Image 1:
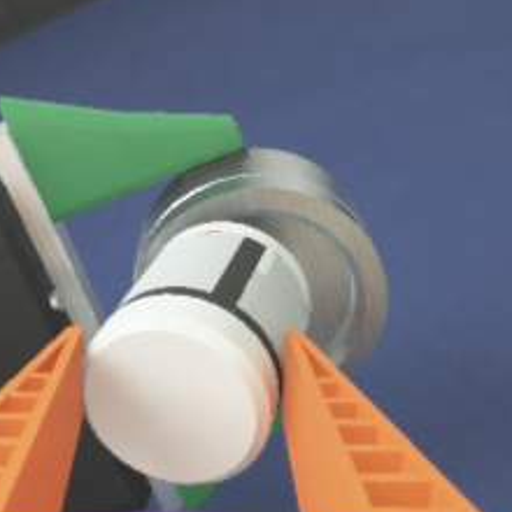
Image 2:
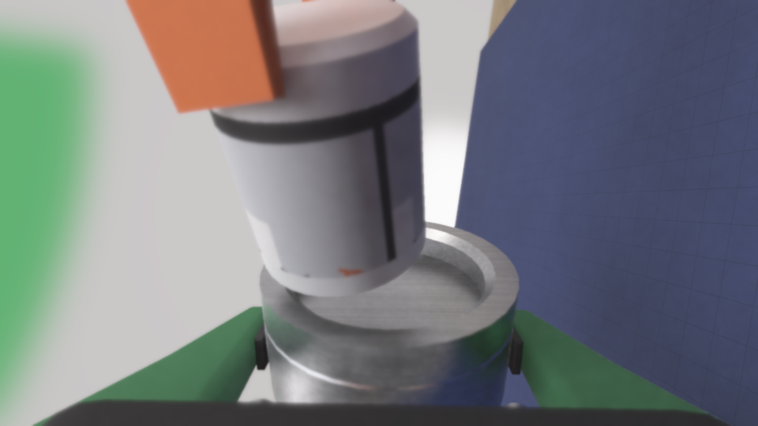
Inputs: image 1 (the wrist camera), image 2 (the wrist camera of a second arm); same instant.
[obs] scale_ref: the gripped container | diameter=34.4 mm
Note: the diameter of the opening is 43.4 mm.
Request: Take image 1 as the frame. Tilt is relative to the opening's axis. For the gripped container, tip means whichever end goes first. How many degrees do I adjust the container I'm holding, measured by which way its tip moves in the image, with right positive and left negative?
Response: -16°
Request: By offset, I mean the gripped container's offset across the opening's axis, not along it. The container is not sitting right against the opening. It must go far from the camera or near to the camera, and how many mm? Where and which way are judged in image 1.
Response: Far from the camera, by 8.1 mm.
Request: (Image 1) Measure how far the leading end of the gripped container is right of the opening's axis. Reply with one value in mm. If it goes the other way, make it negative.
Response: -5.6
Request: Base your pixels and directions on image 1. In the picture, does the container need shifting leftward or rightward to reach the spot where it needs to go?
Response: It needs shifting rightward.
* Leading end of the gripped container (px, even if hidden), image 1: (231, 294)
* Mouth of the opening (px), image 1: (259, 309)
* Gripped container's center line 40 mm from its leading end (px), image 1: (175, 395)
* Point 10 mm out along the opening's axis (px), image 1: (262, 331)
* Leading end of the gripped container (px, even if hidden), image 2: (345, 242)
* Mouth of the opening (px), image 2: (388, 264)
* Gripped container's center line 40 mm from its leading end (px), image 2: (309, 48)
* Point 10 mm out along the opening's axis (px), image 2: (388, 224)
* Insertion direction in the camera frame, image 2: [0.00, 0.93, 0.36]
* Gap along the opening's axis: 7.3 mm
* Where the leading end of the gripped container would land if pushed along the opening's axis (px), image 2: (346, 272)
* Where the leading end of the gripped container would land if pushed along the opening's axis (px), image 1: (230, 279)
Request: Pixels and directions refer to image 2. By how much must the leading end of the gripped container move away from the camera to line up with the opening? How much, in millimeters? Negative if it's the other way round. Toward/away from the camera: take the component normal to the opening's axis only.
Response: 3.2
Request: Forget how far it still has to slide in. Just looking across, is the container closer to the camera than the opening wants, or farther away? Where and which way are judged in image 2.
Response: closer
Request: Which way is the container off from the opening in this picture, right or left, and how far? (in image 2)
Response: Left, 9.3 mm
